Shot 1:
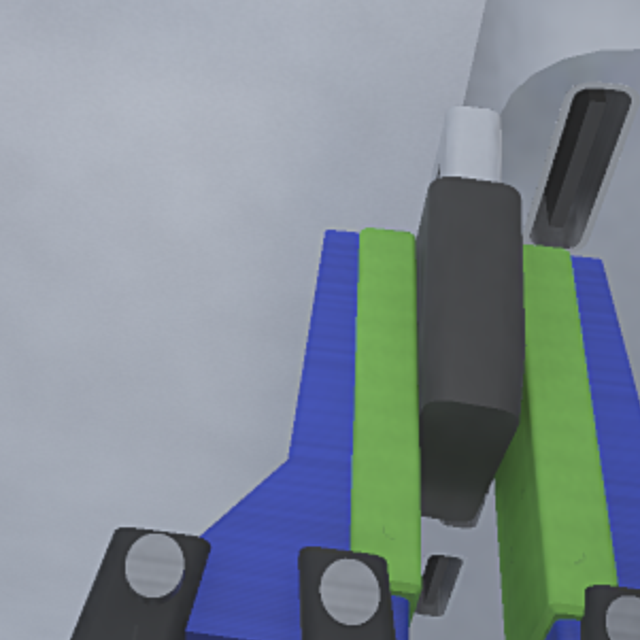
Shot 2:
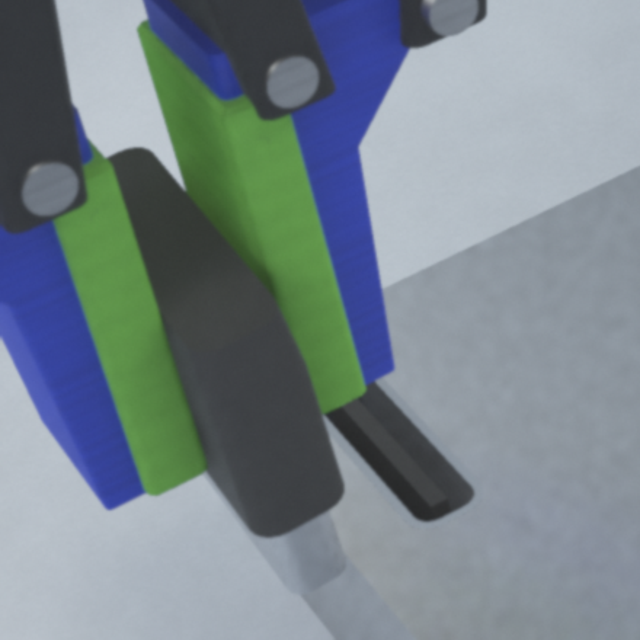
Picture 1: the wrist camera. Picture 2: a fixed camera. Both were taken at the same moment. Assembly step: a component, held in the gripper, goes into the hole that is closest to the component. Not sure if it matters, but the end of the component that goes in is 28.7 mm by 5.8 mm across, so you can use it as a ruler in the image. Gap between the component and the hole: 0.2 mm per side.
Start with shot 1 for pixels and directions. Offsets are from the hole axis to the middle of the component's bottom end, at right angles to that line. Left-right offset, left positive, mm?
13 mm
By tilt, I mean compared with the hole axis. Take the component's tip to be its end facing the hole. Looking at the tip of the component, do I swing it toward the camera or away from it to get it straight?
Away
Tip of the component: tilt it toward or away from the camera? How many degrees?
Away, 4°
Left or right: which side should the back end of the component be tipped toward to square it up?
Right
